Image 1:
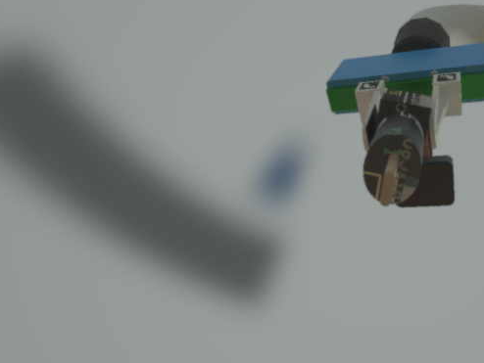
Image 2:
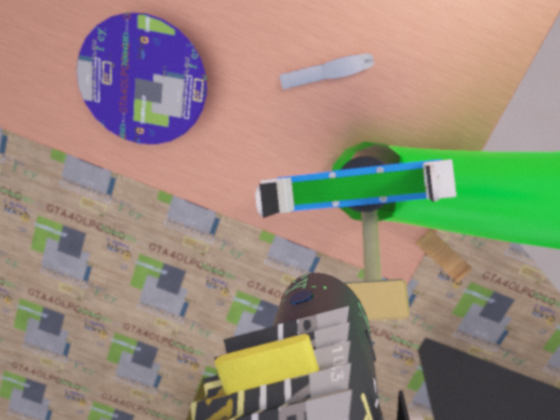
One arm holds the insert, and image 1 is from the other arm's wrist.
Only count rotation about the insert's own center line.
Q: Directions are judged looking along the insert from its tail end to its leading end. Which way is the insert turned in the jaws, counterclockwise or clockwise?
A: Counterclockwise
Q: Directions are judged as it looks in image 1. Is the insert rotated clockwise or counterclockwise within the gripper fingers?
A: Clockwise
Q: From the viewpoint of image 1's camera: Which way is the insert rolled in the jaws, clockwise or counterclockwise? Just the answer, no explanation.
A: Clockwise
